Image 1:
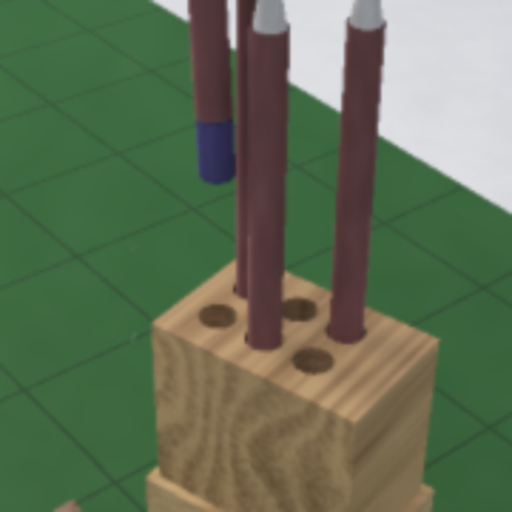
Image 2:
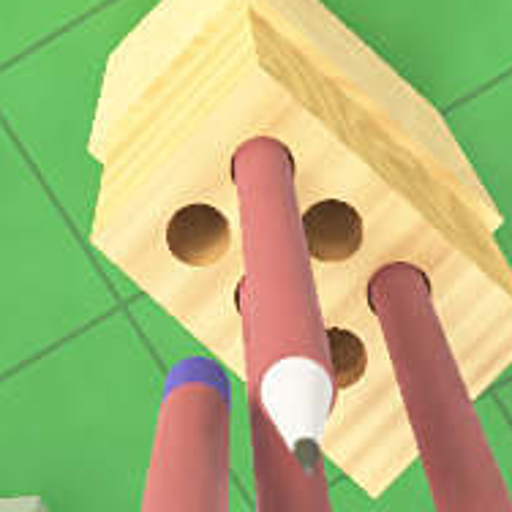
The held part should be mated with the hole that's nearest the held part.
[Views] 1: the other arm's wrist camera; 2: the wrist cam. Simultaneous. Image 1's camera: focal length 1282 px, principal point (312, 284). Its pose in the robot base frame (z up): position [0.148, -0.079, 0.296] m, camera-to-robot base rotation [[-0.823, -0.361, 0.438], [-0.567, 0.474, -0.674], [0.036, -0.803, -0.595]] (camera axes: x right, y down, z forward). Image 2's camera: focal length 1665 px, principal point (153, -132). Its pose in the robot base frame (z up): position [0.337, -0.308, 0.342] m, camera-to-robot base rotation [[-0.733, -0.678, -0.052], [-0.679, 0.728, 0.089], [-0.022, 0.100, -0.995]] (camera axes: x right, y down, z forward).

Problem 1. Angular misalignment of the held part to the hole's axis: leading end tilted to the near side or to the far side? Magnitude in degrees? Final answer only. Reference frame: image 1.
Near side, 10 degrees

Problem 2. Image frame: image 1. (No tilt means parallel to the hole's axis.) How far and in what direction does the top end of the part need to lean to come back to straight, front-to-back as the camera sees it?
10° toward the camera

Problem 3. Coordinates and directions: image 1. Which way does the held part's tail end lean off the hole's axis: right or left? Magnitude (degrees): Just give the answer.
Left, 2 degrees

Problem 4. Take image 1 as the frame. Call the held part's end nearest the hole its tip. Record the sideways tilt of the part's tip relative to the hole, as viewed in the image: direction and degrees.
Right, 2°

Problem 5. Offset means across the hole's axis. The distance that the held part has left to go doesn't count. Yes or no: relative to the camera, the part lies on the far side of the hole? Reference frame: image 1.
No
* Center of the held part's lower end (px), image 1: (217, 179)
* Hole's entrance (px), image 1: (218, 316)
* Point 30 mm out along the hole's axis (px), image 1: (217, 202)
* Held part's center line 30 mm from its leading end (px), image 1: (209, 32)
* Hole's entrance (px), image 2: (198, 235)
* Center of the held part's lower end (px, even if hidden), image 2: (198, 388)
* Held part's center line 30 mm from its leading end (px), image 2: (190, 464)
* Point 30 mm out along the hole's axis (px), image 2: (199, 315)
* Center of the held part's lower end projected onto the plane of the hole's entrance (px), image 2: (196, 271)
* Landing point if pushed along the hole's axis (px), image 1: (219, 330)
